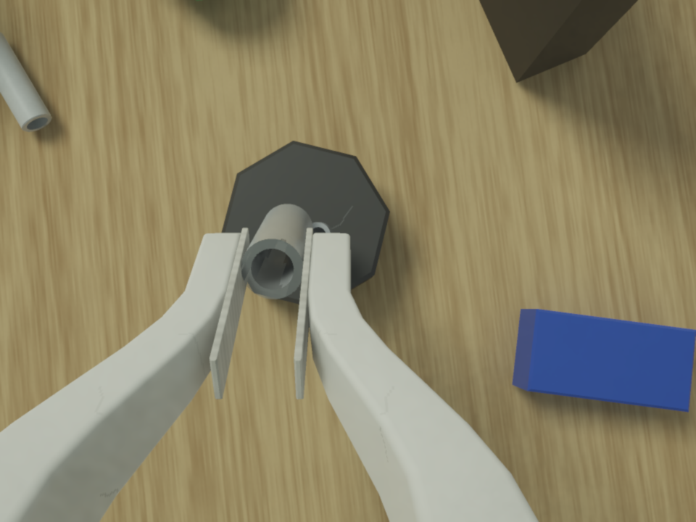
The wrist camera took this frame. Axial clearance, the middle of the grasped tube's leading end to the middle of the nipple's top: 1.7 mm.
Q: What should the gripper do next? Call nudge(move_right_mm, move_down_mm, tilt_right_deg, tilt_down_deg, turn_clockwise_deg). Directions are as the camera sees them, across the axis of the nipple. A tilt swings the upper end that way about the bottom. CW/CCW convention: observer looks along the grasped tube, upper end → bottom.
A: nudge(5.9, 1.1, 1, -20, 0)
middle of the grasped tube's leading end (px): [287, 228]
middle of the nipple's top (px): [318, 234]
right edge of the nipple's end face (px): [330, 234]
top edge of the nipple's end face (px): [318, 222]
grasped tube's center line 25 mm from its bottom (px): [275, 261]
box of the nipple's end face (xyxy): [305, 222, 330, 247]
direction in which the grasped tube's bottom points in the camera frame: [0.00, -0.26, 0.96]
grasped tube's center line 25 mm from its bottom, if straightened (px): [277, 209]
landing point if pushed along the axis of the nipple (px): [288, 229]
